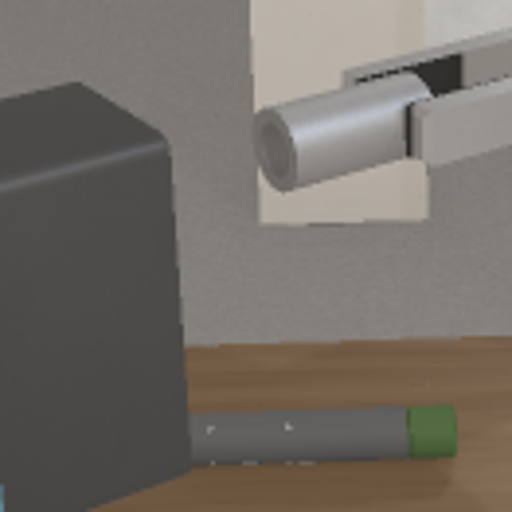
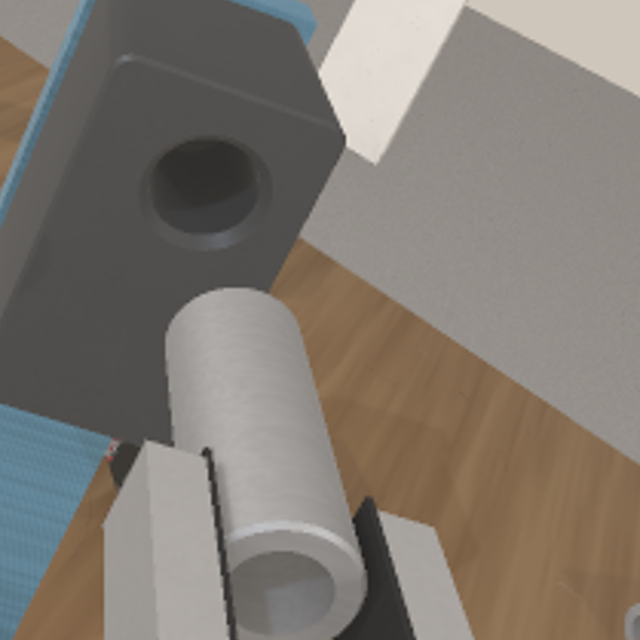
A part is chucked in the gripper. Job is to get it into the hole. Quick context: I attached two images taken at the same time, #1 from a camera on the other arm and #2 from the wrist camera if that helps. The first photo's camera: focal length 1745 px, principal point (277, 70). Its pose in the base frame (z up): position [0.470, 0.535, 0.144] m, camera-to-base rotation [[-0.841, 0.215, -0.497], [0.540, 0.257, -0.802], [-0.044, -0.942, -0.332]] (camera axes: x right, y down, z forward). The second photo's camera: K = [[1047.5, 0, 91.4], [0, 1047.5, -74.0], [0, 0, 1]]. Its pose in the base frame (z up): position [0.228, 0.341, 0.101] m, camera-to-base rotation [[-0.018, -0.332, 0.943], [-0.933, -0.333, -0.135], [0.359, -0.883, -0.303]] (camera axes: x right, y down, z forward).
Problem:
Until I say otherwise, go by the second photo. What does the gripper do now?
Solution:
It's lined up and straight, so slide it straight in.
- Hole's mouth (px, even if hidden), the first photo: (122, 191)
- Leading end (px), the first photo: (274, 150)
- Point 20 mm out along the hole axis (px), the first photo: (226, 163)
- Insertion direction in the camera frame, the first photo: [-0.85, 0.21, -0.48]
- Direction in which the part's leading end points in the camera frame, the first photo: [-0.85, 0.21, -0.48]
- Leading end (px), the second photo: (233, 344)
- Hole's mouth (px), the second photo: (205, 193)
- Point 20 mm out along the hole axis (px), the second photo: (222, 287)
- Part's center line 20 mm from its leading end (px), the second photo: (260, 494)
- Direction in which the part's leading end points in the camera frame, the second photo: [0.00, -0.33, 0.95]
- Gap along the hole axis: 29.6 mm
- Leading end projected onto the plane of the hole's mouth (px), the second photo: (205, 193)
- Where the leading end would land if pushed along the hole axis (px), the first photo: (122, 191)
